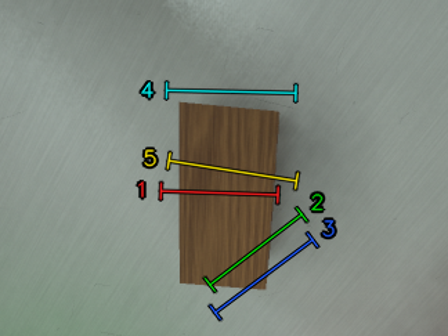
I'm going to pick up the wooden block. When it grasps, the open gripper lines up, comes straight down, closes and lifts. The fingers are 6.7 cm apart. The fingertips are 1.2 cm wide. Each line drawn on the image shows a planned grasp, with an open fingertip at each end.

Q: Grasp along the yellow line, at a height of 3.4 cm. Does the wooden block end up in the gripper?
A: Yes
